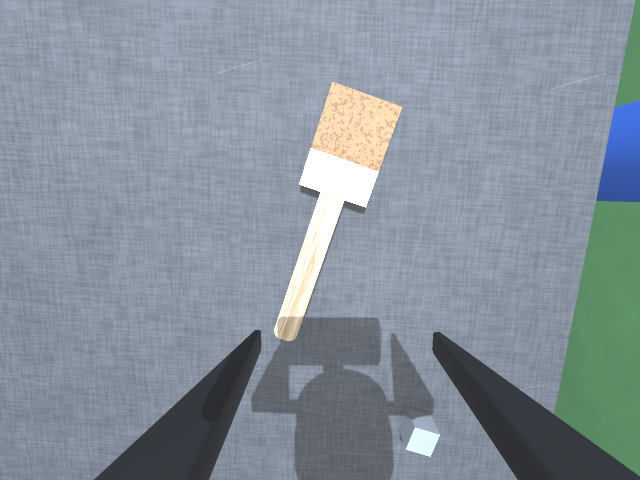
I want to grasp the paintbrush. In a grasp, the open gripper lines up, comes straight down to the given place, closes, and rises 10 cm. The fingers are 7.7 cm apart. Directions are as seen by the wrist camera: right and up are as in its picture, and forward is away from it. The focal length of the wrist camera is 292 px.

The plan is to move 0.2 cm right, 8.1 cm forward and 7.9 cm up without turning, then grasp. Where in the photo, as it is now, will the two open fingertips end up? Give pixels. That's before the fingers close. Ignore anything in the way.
(286, 193) and (392, 193)

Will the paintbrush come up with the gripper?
Yes
